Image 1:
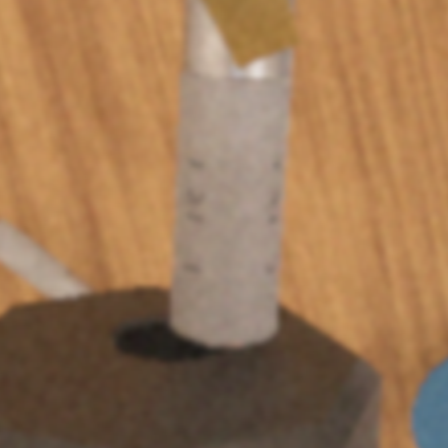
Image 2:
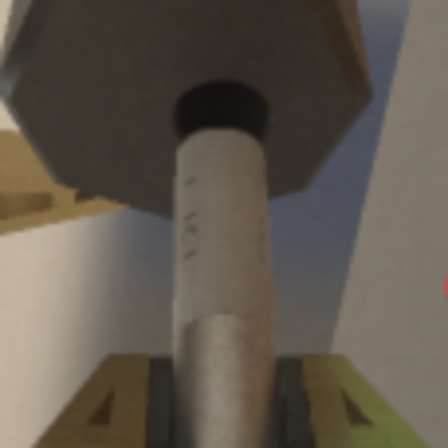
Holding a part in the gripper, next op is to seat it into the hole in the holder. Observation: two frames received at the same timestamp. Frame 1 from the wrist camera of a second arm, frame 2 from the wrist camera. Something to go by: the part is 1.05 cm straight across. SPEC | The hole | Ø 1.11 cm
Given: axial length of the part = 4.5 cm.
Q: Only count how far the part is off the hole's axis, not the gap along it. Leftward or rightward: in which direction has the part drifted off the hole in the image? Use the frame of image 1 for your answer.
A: Rightward

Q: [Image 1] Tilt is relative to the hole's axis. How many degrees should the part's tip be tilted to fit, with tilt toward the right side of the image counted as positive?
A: 2°

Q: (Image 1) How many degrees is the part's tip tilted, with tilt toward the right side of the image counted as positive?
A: -2°
